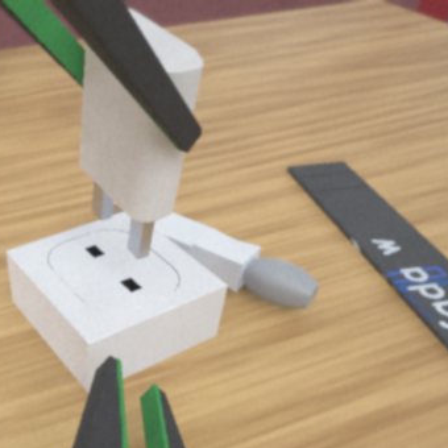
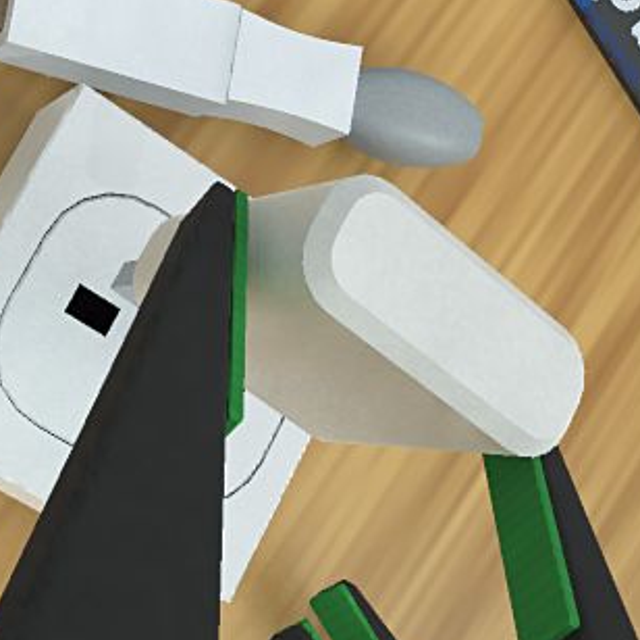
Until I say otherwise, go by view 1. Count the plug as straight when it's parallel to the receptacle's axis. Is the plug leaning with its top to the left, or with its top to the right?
Top to the right
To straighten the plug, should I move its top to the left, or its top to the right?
Top to the left
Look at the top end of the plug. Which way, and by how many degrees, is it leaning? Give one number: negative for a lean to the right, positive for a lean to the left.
-4°
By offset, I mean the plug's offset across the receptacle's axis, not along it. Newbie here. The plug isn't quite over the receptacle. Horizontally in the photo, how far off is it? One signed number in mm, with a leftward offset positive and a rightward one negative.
-1.8 mm
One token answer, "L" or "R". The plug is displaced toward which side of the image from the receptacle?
R
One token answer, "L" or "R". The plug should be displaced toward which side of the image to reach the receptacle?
L
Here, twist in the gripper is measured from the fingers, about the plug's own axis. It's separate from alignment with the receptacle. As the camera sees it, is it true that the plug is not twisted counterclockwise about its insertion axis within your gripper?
Yes
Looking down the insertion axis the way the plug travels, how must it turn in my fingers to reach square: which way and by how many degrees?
Counterclockwise, 2 degrees
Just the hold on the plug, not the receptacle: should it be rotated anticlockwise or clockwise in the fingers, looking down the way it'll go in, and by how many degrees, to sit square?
Anticlockwise, 2°
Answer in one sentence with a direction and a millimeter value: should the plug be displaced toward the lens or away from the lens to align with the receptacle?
It should be displaced 1.1 mm toward the lens.
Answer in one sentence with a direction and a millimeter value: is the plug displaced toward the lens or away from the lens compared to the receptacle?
It is displaced 1.1 mm away from the lens.
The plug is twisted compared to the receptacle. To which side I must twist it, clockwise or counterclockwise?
Counterclockwise
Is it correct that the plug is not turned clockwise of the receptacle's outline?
No
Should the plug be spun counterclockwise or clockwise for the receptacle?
Counterclockwise
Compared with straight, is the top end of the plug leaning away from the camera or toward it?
Toward
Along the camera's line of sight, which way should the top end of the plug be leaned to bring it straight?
Away from the camera
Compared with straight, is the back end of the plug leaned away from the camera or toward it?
Toward the camera
